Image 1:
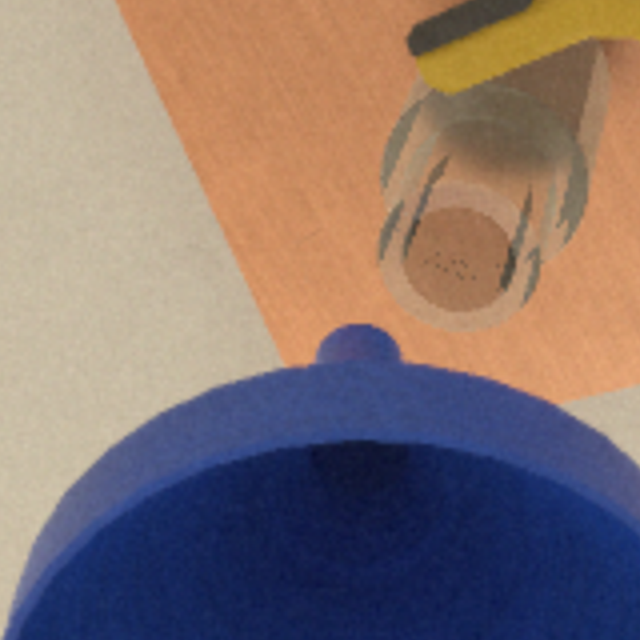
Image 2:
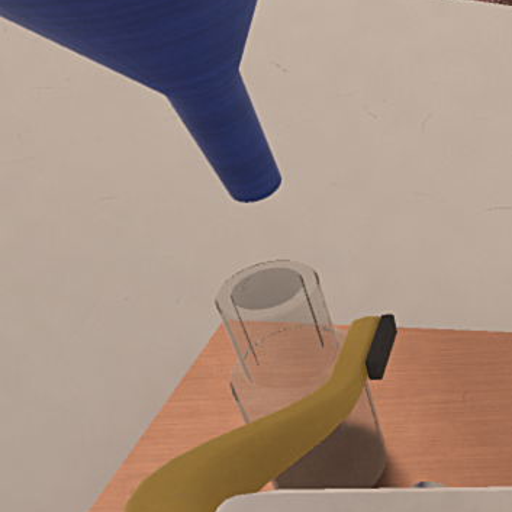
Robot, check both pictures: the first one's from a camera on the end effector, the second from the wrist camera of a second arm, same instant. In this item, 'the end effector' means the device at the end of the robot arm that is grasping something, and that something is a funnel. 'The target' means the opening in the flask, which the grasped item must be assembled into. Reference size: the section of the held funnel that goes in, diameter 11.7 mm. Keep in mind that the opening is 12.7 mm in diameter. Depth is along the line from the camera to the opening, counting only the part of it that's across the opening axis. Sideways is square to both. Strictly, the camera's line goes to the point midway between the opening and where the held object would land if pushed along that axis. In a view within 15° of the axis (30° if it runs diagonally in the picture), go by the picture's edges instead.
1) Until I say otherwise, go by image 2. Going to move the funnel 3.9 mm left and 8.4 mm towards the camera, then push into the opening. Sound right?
No. Tilt the funnel's tail end 7.1° right and 10.1° away from the camera, pivoting on its tip. Then make that move, and guide it straight in.

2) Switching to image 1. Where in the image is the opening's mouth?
(458, 260)

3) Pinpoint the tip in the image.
(358, 363)

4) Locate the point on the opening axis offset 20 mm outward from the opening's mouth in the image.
(428, 350)

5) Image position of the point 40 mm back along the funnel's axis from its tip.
(361, 570)

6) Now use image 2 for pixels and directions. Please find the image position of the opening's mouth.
(267, 287)

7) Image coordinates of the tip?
(255, 184)

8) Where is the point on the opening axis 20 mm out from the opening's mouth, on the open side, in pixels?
(233, 192)

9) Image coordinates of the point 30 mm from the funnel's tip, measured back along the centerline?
(177, 33)

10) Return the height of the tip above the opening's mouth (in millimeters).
16.3 mm

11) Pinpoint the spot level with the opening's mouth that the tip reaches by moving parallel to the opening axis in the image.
(280, 258)

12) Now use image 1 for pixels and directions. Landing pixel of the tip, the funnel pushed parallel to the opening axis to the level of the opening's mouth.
(386, 291)

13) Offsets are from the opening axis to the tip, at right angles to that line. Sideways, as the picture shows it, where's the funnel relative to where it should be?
Too far left

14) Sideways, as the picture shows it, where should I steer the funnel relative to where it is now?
Further right
